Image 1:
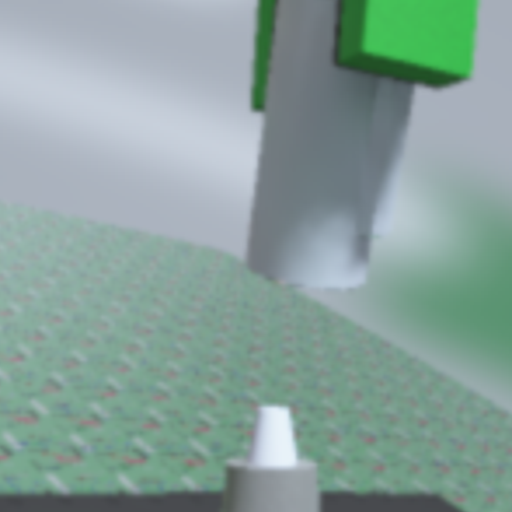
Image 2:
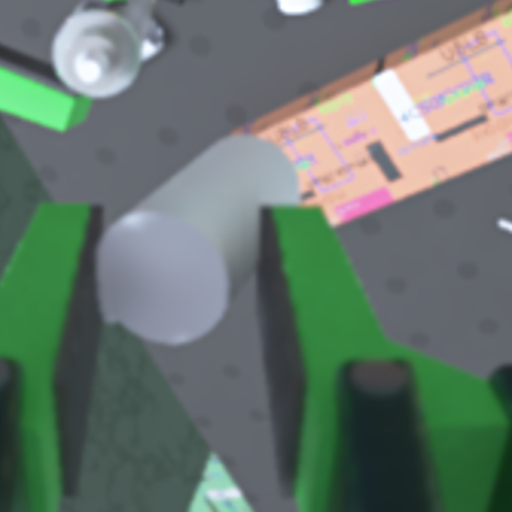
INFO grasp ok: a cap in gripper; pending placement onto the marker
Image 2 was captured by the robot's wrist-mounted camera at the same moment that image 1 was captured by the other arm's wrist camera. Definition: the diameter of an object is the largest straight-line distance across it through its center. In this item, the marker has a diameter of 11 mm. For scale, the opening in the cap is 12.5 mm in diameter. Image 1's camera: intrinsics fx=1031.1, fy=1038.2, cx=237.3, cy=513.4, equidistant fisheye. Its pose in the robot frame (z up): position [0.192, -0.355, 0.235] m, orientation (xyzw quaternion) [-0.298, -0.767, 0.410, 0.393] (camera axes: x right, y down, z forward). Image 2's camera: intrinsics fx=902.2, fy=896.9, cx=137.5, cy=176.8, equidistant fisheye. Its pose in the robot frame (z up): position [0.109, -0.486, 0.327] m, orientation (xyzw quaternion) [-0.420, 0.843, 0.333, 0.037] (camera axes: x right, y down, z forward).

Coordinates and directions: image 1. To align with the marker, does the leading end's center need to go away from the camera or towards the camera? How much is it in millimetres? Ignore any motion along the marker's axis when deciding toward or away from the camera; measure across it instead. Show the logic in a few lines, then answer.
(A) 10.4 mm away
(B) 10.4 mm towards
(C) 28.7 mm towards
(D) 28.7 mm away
Image 1: leading end at (305, 272), marker at (273, 408)
Image 2: leading end at (248, 186), marker at (88, 71)
Let g be the gap along the axis, d the offset away from image 1's camera, and s the offset to the right in image 1
s ≈ 3.4 mm
In image 1 it looks 18.4 mm out along the axis: 1.0 g + 0.07 d = 18.4
In image 2 it looks 28.9 mm across the axis (right is positive): 1.0 d + 0.07 s = 28.9
Solving: g = 16.4 mm, d = 28.7 mm
Answer: C
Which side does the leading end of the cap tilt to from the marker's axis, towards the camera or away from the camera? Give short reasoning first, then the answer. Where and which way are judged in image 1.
If it were straight, the cap would be seen about 94° from end-on
It's seen about 75° from end-on
Its back end leans 94 - 75 = 19° towards the camera, so its leading end points away from the camera
Answer: away
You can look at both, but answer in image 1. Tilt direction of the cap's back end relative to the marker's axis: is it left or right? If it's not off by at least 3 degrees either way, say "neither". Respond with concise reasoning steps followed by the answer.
Leading end at (305, 272)
20 mm back along its center line: (326, 125)
If it were straight, that would be at (308, 125)
The difference has a component of 17.1 px right
At about 7.6 px/mm, that's 17.1 / 7.6 = 2.3 mm
Its back end leans asin(2.3 / 20) = 7° that way, so its leading end points left
Answer: right
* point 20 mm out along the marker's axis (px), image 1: (277, 221)
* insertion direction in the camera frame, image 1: [-0.02, 0.98, 0.17]
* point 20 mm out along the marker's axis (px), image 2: (74, 100)
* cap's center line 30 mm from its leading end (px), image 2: (179, 258)
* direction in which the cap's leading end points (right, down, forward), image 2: [0.38, -0.28, 0.88]
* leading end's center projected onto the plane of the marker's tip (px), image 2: (241, 154)
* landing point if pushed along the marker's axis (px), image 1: (301, 394)
